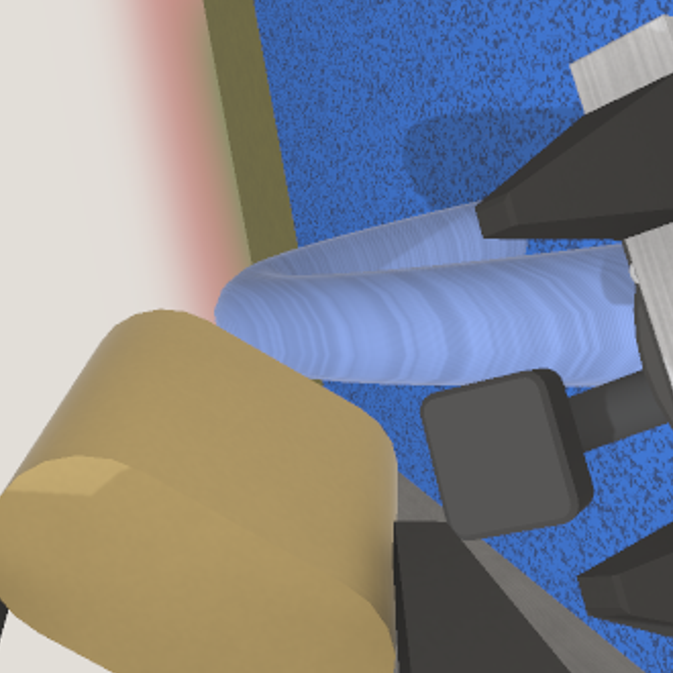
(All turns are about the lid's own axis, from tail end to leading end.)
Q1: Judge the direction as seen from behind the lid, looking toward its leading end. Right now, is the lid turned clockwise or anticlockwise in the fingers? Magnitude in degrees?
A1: clockwise, 31°
